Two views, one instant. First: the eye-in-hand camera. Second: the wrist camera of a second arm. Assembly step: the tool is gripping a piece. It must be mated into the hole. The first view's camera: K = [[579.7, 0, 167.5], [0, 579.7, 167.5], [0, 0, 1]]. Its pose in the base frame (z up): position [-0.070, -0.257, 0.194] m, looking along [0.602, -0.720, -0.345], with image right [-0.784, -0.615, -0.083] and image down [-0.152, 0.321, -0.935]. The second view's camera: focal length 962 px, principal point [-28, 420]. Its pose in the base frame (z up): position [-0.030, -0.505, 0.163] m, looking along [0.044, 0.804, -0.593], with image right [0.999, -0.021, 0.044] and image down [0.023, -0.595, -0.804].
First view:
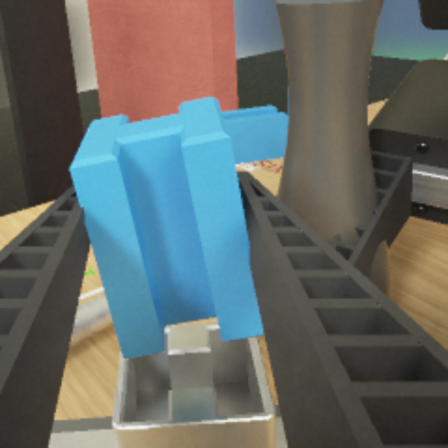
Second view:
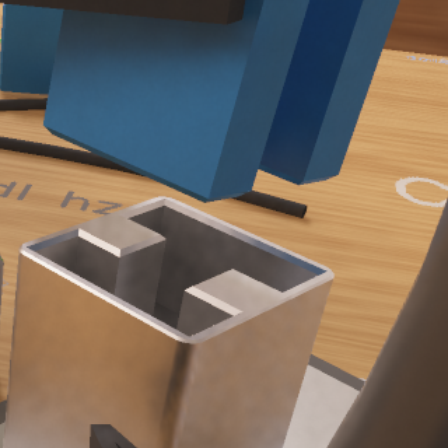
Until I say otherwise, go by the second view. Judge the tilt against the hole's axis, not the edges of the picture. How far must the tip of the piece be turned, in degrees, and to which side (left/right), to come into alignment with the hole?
4 degrees, right
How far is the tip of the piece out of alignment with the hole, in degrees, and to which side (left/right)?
4 degrees, left
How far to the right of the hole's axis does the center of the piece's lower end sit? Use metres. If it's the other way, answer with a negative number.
-0.0010
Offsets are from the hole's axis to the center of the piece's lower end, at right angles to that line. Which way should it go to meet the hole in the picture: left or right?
Right
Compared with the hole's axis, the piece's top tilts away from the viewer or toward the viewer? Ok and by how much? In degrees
5° away
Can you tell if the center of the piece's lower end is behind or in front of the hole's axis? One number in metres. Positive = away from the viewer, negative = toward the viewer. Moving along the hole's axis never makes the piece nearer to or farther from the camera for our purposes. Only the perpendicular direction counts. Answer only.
-0.0013
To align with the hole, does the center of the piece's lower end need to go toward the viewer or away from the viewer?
Away
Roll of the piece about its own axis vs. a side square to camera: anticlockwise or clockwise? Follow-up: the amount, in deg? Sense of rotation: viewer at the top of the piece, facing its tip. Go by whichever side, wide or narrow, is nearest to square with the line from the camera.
35° clockwise
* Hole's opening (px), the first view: [190, 367]
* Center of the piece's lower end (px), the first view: [191, 309]
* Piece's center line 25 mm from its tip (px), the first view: [172, 224]
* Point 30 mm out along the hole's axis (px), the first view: [182, 271]
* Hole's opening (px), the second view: [175, 259]
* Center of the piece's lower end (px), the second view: [188, 157]
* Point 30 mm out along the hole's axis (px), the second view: [209, 82]
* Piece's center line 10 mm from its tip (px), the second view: [205, 93]
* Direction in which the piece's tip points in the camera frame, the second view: [-0.14, 0.84, 0.53]
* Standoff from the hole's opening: 0.0185 m
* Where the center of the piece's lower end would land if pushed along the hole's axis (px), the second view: [169, 261]
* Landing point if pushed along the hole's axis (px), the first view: [196, 366]
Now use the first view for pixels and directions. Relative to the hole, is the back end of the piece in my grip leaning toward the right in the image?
No
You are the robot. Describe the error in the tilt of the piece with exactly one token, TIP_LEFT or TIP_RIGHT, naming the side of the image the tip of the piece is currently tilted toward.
TIP_RIGHT
